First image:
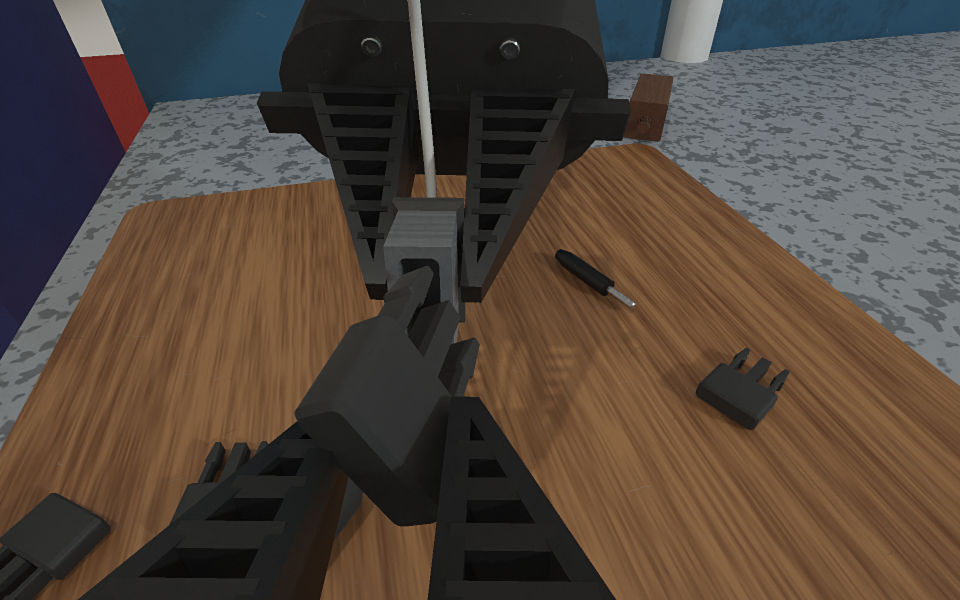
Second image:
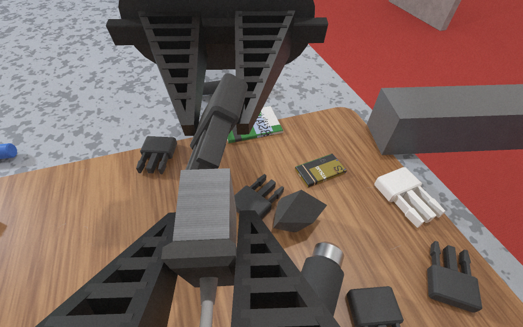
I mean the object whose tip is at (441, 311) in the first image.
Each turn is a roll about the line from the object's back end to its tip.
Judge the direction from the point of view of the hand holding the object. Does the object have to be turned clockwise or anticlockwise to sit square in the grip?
Clockwise

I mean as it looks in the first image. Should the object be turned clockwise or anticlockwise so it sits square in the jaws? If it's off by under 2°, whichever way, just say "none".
Clockwise

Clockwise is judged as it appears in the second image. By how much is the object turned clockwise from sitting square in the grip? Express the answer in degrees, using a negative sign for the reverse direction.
29

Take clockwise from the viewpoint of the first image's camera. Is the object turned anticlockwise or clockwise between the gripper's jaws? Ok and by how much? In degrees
29° anticlockwise
